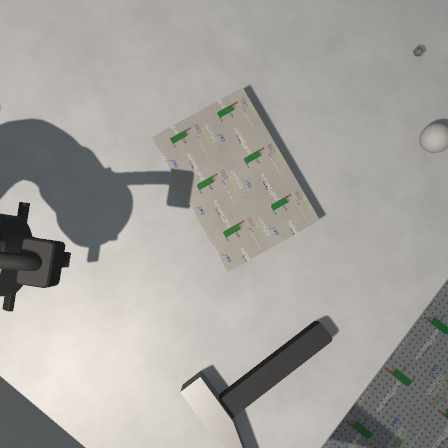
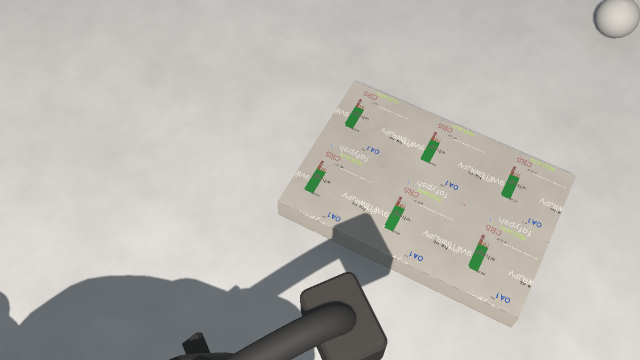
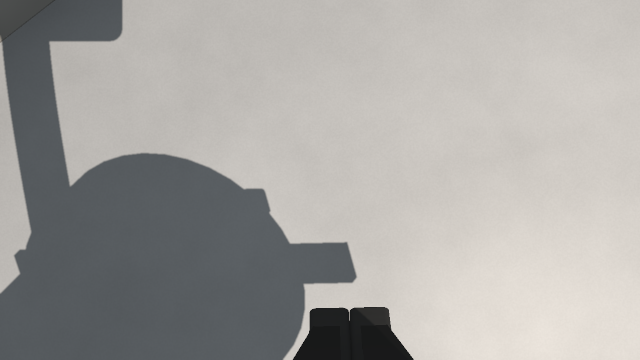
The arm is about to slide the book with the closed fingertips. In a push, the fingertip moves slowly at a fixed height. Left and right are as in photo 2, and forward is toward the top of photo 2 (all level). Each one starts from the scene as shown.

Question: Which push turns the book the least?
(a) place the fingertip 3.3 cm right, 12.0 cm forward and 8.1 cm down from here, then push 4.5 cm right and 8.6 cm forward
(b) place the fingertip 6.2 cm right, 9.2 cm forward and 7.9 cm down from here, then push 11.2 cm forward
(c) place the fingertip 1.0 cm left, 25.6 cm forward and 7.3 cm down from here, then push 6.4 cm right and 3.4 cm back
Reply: (c)

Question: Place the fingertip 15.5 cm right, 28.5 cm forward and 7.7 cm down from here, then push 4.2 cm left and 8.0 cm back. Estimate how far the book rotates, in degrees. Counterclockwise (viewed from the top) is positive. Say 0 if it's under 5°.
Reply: 0

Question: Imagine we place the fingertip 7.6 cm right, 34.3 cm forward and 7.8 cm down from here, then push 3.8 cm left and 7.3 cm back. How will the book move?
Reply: It slides, and turns counterclockwise by about 20° (seen from above).

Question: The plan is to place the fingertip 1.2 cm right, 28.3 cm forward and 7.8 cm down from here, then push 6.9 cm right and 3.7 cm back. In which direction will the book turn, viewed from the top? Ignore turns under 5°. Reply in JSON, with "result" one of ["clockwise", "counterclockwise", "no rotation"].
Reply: {"result": "clockwise"}

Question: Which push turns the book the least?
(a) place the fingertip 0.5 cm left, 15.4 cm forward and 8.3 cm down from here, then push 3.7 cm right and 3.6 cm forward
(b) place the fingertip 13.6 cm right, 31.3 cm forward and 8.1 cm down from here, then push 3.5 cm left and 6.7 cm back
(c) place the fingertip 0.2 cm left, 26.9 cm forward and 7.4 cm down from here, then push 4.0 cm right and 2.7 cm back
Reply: (c)
